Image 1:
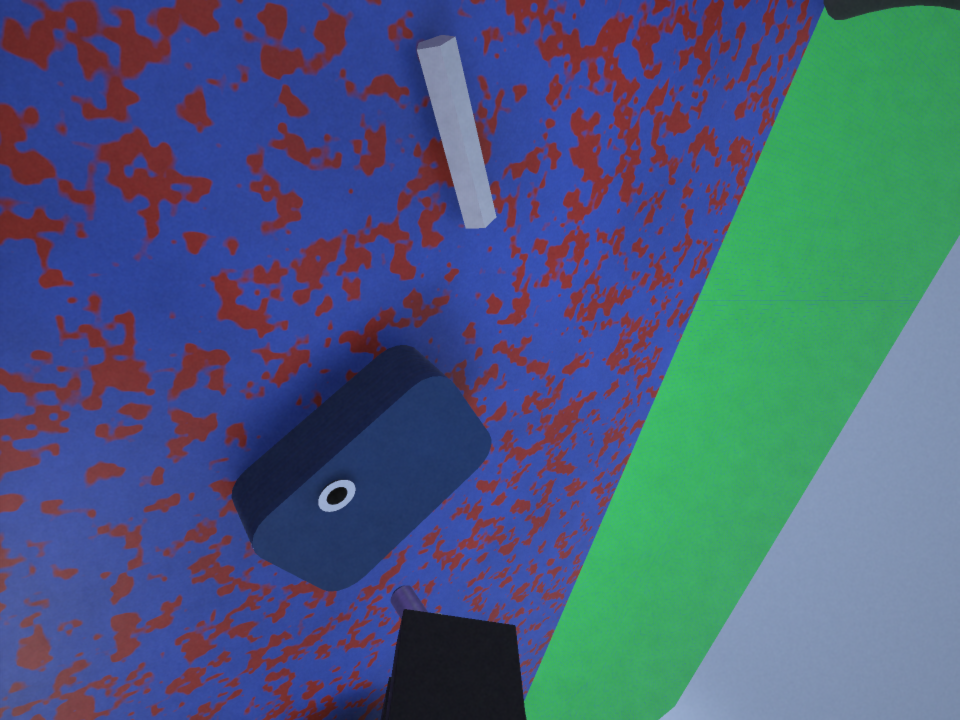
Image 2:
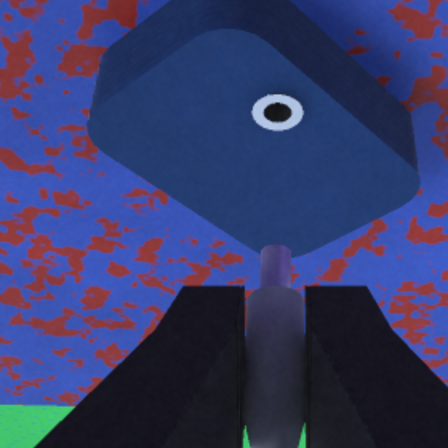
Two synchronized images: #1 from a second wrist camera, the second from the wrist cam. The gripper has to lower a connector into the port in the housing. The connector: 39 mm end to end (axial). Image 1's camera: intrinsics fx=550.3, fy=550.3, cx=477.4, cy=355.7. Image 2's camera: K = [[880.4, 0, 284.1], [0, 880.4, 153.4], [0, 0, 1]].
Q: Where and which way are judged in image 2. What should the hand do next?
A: It's lined up and straight, so guide it straight in.
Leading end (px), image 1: (399,592)
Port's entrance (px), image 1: (337,495)
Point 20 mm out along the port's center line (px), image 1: (370,547)
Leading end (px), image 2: (275,249)
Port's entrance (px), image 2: (277,112)
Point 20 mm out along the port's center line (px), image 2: (276,186)
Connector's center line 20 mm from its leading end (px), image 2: (275,347)
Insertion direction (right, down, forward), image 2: [0.00, -0.74, 0.67]
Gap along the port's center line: 34.8 mm
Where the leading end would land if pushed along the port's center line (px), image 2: (277,112)
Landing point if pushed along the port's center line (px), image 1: (337,495)
